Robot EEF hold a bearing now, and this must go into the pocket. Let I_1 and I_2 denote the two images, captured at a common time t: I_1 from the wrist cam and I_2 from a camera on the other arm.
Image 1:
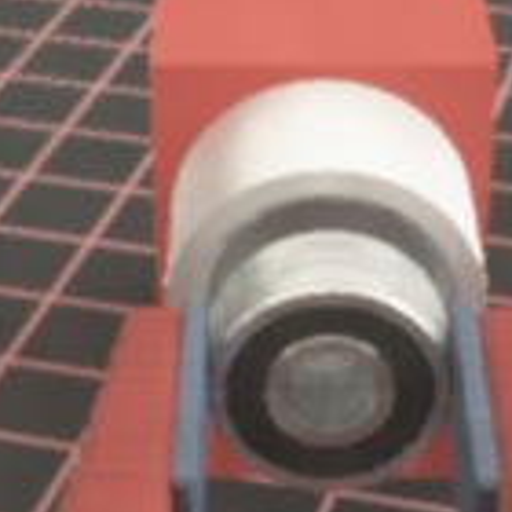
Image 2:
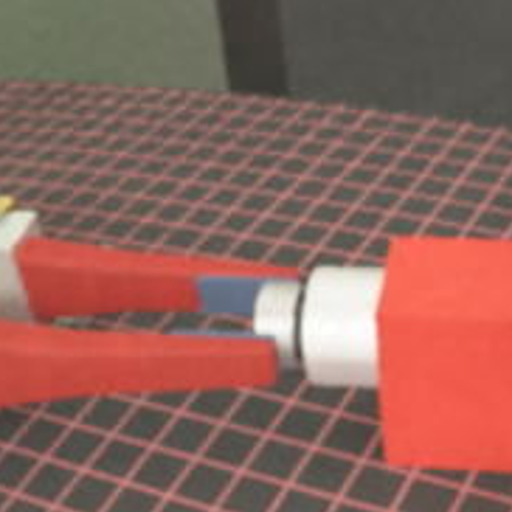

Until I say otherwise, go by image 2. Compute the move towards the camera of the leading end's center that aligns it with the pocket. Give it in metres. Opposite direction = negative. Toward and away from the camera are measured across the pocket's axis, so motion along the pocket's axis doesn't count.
0.000
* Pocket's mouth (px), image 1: [325, 311]
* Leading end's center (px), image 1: [327, 335]
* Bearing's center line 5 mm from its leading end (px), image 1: [328, 368]
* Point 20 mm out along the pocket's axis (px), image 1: [332, 451]
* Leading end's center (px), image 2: [302, 325]
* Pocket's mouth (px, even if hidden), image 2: [317, 325]
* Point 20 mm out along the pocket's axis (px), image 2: [234, 324]
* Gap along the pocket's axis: 0.004 m
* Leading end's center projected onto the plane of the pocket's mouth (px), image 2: [317, 326]
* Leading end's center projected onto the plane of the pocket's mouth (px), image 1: [326, 311]
